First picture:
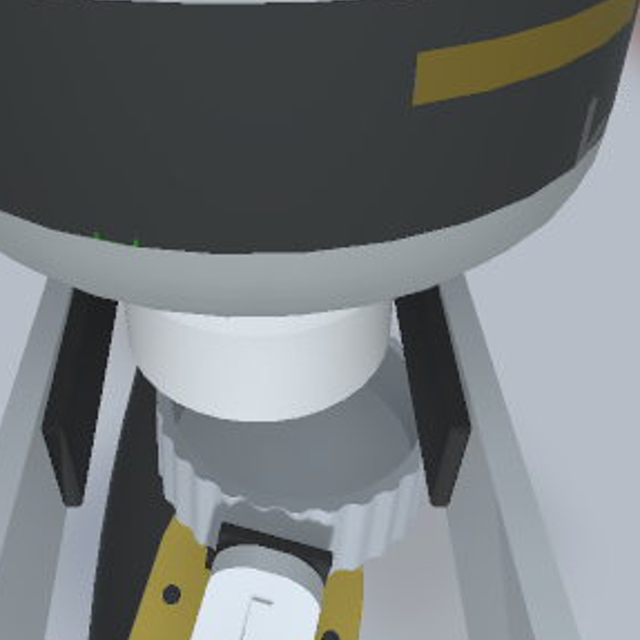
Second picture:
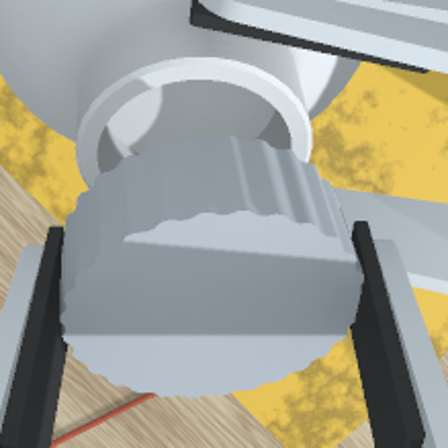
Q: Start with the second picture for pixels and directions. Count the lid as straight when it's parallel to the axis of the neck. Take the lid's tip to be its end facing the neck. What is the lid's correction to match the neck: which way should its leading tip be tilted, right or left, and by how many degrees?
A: Right, 3 degrees

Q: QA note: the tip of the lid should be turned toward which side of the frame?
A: Right

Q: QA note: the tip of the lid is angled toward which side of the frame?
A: Left

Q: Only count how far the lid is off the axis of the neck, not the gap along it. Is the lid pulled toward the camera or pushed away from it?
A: pushed

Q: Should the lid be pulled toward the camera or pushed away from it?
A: pulled

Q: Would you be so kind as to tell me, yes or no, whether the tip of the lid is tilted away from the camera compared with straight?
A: Yes

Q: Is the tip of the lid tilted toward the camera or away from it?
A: away
